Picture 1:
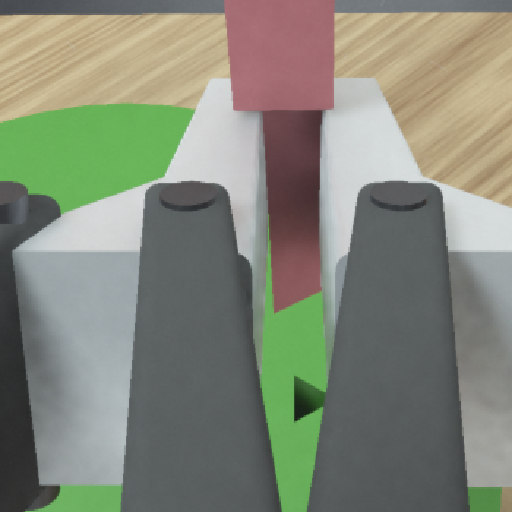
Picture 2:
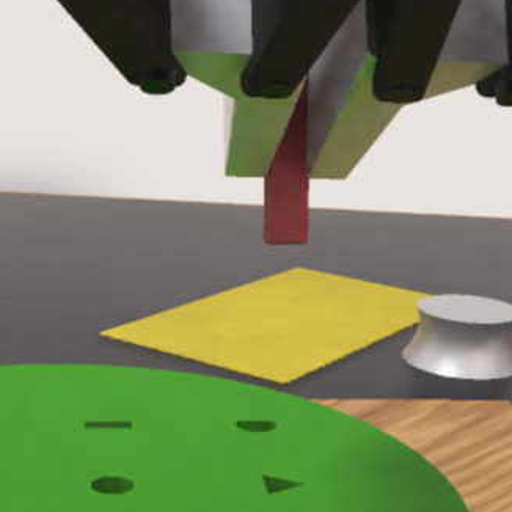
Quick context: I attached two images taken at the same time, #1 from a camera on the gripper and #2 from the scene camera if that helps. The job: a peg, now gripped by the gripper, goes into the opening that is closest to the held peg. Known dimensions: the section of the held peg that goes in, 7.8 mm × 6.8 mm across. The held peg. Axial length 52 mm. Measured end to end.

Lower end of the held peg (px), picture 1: [290, 291]
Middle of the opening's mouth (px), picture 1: [308, 398]
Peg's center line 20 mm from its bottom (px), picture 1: [287, 187]
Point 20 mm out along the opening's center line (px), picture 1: [309, 348]
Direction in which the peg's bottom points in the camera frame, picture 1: [0.03, 0.76, 0.65]
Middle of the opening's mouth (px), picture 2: [278, 484]
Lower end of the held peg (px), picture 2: [280, 244]
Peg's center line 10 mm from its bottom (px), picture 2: [281, 181]
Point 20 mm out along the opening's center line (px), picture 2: [285, 378]
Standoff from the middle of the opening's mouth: 44.2 mm
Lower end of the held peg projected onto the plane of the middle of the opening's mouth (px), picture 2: [265, 491]
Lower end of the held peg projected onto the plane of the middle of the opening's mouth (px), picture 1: [291, 415]

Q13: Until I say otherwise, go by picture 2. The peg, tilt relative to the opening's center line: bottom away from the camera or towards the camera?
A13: Towards

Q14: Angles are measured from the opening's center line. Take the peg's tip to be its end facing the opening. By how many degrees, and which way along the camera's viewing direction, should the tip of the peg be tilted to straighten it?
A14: 10° away from the camera

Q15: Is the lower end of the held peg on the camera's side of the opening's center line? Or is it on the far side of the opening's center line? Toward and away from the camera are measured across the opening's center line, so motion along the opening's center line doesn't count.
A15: Camera's side

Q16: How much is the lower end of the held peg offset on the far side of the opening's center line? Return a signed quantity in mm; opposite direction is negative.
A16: -3.5

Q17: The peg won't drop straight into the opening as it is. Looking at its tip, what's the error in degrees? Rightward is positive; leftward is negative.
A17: +3°
